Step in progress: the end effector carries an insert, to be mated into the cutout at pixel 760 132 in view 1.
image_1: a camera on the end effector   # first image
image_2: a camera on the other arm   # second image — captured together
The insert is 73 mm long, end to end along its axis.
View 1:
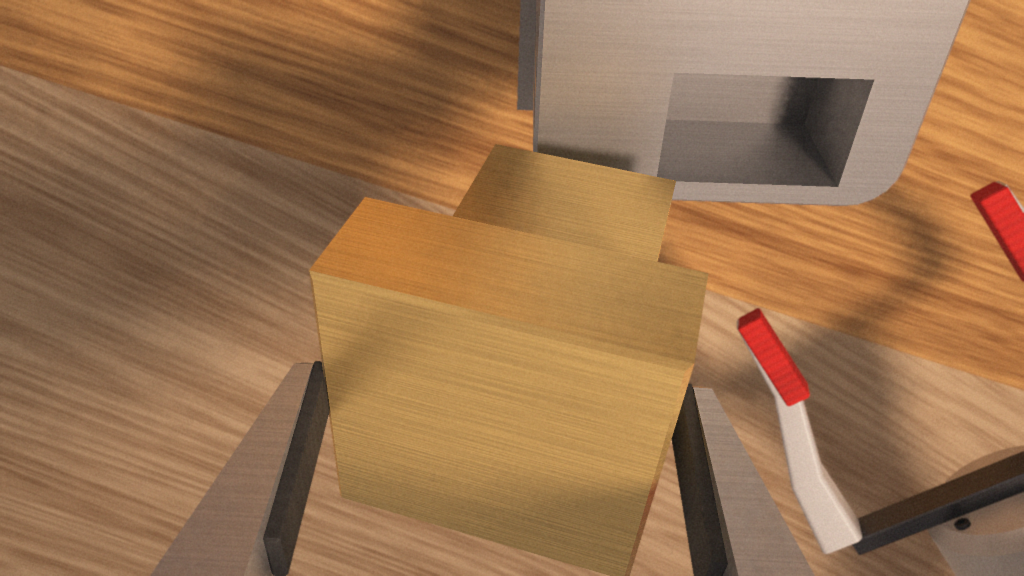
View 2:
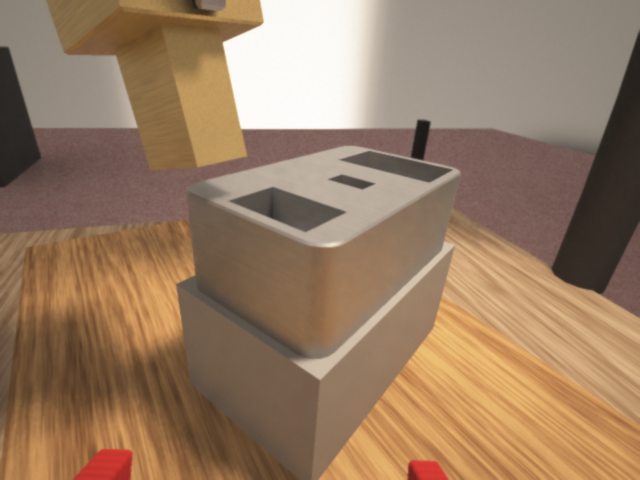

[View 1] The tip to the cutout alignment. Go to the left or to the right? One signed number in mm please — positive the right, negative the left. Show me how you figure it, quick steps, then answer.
Tip at (577, 207), cutout at (760, 132)
Gap along the axis ≈ 12.7 mm
Pushed straight in, it lands at (575, 178)
Its miss has a component of 190.1 px to the left
Scale that way ≈ 4.24 px/mm
Offset = 190.1 / 4.24 = 44.8 mm
So: 44.8
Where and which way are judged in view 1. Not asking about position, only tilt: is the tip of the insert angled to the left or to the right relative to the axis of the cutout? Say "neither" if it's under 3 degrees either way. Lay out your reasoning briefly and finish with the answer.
Tip at (577, 207)
50 mm back along its center line: (520, 351)
If it were straight, that would be at (588, 357)
The difference has a component of 63.3 px to the left
At about 5.21 px/mm, that's 63.3 / 5.21 = 12.1 mm
Its rear end leans asin(12.1 / 50) = 14° that way, so its tip points to the right
So: right
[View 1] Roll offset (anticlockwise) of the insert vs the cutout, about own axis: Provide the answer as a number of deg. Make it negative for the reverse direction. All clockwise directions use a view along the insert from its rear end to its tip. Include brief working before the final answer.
Across its tip, its midline runs from (493, 189) to (665, 226)
Matched to the cutout, that would run from (492, 192) to (666, 223)
So it's rolled about 2° clockwise
So: -2
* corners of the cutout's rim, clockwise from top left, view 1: (674, 72), (874, 79), (838, 187), (656, 180)
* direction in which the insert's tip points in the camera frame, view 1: [0.28, -0.62, 0.74]
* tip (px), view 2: (197, 163)
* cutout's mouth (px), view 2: (287, 206)
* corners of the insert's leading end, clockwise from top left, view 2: (150, 170), (197, 160), (247, 156), (197, 167)
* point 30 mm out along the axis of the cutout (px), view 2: (288, 136)
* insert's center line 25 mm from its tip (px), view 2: (182, 105)
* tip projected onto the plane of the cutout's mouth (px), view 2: (199, 189)
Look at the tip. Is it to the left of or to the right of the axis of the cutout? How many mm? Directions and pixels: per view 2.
38.6 mm left
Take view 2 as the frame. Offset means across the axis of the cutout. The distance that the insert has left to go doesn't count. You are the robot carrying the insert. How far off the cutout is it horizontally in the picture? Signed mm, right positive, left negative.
-38.6 mm
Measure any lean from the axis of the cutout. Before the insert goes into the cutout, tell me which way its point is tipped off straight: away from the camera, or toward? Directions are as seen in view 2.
Toward
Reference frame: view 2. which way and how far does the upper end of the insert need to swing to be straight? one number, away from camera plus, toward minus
-11°
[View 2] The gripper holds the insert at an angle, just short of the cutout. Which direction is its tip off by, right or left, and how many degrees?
Right, 10 degrees
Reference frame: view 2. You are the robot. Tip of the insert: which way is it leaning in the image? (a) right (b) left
a
